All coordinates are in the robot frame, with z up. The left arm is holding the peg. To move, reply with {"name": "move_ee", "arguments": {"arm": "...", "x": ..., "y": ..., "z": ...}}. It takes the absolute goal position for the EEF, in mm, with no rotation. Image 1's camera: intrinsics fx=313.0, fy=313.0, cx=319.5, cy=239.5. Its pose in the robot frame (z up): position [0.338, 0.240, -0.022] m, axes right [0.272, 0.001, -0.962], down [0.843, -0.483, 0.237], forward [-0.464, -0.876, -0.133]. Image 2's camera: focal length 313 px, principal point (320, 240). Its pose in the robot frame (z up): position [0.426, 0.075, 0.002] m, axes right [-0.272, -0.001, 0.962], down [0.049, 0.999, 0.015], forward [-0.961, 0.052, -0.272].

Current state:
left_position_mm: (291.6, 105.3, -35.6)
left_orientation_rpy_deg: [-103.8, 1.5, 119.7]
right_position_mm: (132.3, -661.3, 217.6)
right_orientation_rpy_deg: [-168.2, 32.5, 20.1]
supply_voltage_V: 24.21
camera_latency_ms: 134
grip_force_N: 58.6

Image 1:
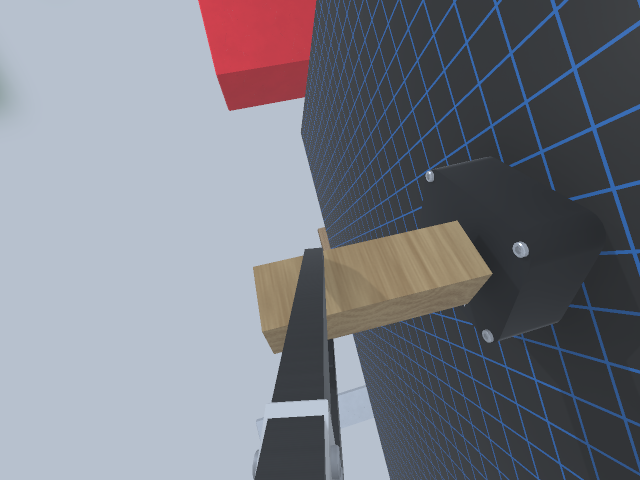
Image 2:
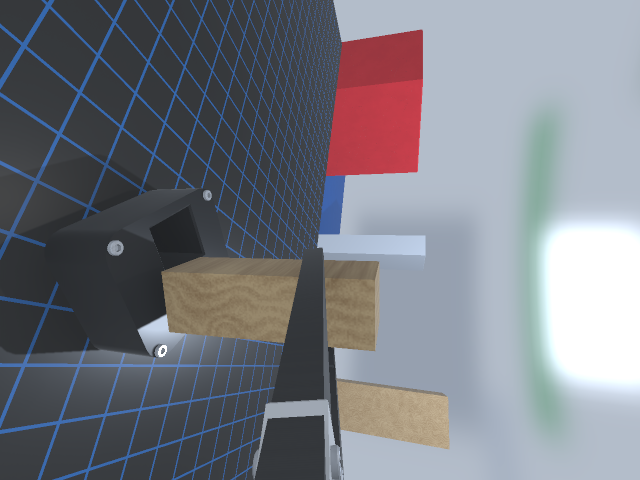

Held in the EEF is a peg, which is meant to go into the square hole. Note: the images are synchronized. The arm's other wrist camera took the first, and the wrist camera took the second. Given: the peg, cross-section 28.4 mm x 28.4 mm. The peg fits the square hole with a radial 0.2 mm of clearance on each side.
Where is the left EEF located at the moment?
(291.6, 105.3, -35.6)

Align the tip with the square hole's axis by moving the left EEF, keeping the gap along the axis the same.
{"name": "move_ee", "arguments": {"arm": "left", "x": 284.9, "y": 81.6, "z": -35.6}}
